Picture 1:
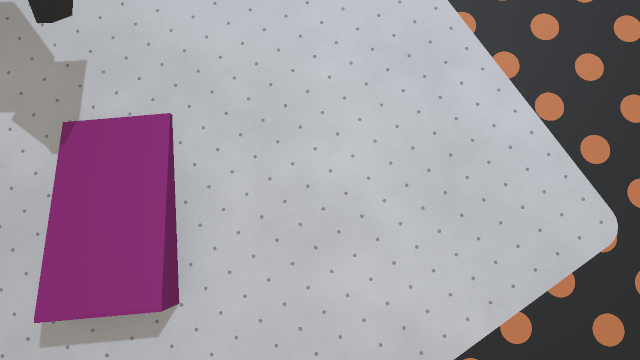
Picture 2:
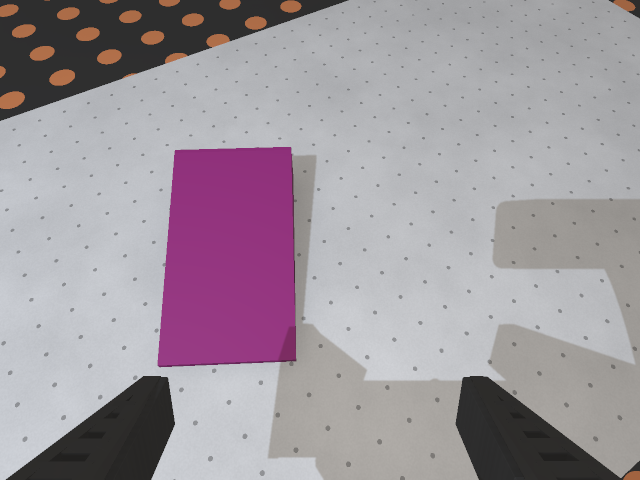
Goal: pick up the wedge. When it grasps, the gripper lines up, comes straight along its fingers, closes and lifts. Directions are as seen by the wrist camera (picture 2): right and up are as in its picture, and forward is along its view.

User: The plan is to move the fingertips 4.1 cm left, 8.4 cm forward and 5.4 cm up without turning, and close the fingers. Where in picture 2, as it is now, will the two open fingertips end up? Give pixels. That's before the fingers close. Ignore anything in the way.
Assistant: [151, 212] and [308, 213]

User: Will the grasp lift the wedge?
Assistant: Yes

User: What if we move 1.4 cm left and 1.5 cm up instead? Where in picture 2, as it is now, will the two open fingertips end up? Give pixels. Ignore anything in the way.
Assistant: [116, 340] and [403, 341]

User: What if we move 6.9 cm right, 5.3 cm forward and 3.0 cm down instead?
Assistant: [397, 423] and [586, 423]

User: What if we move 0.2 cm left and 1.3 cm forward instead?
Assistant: [181, 381] and [434, 381]

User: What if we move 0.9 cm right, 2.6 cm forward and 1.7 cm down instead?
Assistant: [229, 418] and [457, 418]
